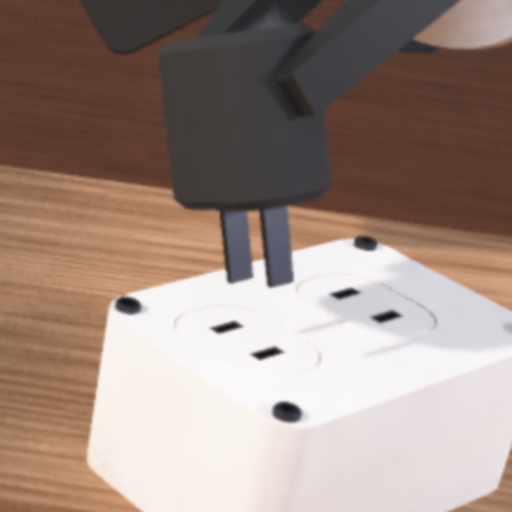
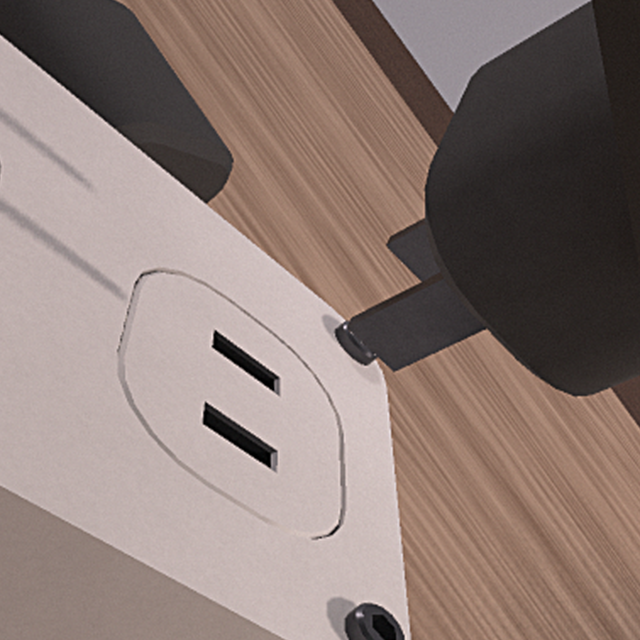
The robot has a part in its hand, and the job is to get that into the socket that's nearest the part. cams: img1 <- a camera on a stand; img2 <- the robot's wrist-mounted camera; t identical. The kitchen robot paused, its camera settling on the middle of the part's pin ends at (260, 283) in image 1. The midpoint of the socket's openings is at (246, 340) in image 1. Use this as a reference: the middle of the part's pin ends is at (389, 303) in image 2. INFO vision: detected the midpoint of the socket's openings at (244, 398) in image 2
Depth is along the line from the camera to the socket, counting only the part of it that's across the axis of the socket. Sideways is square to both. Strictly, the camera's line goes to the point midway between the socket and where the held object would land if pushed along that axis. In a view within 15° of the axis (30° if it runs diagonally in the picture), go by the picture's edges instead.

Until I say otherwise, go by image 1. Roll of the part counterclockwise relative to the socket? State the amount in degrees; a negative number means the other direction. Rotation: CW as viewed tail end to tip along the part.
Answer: -4

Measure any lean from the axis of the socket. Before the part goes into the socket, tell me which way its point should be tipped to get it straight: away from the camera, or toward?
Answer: Away

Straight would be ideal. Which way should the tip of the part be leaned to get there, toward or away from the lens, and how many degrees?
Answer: Away from the lens, 14°

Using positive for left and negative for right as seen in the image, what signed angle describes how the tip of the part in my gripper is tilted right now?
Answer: -17°

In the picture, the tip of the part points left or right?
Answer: right

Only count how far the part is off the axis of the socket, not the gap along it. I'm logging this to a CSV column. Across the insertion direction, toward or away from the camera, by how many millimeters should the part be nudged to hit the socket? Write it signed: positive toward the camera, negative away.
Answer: -4

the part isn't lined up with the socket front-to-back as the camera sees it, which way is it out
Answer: forward, toward the camera
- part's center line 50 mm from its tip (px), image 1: (236, 41)
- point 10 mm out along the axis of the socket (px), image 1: (255, 299)
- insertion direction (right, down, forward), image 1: [-0.09, 0.87, 0.48]
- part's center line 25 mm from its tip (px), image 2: (592, 201)
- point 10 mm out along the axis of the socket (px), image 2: (321, 337)
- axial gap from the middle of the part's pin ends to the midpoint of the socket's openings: 16 mm
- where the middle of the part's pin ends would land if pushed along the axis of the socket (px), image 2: (270, 398)
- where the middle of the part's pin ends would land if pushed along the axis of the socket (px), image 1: (246, 349)
